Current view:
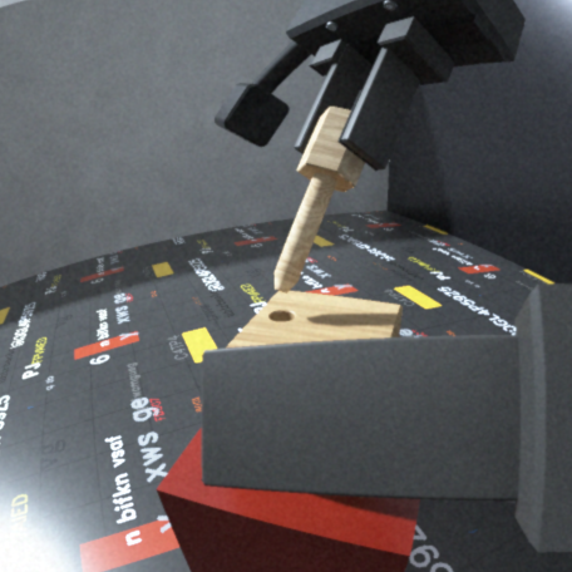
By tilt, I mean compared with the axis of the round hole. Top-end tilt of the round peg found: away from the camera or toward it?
The top end is tilted 26° away from the camera.

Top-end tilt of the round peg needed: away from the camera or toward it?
The top end needs tilting 26° toward the camera.

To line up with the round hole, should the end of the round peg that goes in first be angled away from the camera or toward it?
away

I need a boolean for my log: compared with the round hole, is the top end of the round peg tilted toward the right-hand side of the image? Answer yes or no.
yes
